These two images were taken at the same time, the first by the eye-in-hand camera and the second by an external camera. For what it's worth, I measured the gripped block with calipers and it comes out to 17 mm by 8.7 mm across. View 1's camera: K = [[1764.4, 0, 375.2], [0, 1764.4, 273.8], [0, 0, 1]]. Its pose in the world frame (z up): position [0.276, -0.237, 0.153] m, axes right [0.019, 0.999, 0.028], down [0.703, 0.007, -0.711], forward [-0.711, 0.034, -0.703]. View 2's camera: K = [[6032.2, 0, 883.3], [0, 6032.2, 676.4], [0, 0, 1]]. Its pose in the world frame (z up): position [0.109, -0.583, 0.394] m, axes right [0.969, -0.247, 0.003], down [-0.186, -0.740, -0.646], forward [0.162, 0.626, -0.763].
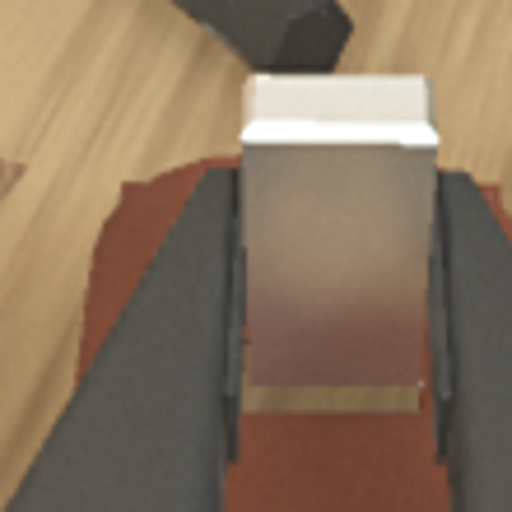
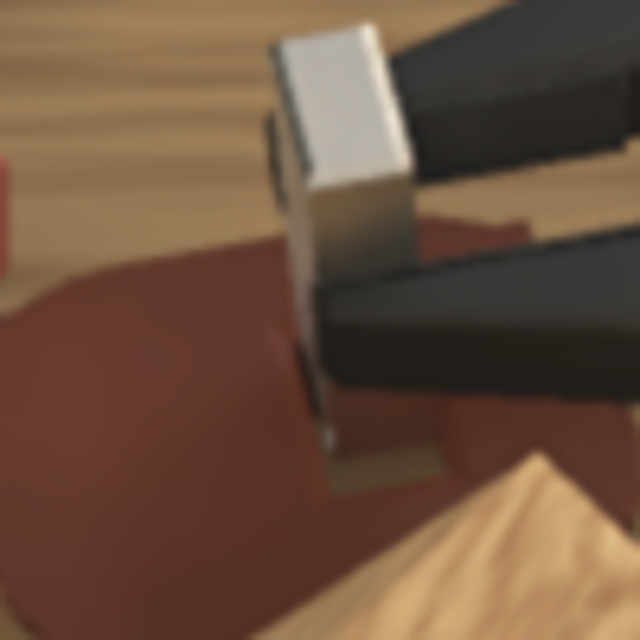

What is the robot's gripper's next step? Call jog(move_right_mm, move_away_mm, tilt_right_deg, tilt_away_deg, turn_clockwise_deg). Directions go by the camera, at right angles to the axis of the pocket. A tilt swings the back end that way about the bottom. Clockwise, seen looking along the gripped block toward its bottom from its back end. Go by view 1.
jog(-0.4, 0.0, 0, 0, 0)
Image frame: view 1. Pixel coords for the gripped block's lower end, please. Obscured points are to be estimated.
(334, 361)
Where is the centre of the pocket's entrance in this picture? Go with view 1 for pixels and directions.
(330, 369)
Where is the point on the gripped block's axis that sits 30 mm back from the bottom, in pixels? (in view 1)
(339, 135)
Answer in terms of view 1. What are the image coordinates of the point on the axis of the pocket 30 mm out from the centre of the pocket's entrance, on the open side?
(334, 146)
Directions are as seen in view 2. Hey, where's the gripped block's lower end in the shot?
(367, 388)
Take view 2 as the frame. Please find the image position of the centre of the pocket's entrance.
(368, 401)
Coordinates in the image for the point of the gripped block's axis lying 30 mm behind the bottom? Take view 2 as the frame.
(342, 134)
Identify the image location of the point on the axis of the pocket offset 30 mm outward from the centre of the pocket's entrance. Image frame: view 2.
(345, 148)
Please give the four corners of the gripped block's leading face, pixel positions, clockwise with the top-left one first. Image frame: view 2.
(310, 332), (389, 318), (424, 445), (344, 459)
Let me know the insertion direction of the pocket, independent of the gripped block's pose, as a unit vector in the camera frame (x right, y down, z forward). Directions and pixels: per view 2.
[0.00, 0.65, 0.76]
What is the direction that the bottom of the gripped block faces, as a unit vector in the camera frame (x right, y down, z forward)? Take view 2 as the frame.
[0.00, 0.65, 0.76]
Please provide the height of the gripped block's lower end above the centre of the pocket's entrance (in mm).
1.2 mm
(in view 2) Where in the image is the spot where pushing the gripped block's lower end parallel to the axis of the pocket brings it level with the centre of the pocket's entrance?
(367, 398)
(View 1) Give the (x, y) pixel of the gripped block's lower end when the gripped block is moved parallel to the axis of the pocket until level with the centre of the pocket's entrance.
(334, 369)
